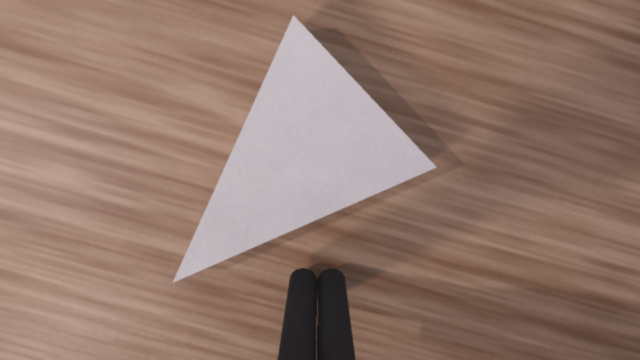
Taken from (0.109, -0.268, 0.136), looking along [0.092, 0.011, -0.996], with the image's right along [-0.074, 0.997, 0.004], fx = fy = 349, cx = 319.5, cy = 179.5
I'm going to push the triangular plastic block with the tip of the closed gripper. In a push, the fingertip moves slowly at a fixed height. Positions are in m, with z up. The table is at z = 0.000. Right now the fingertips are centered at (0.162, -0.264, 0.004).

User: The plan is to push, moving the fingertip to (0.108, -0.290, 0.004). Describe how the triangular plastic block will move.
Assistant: It slides, and turns clockwise by about 40° (seen from above).
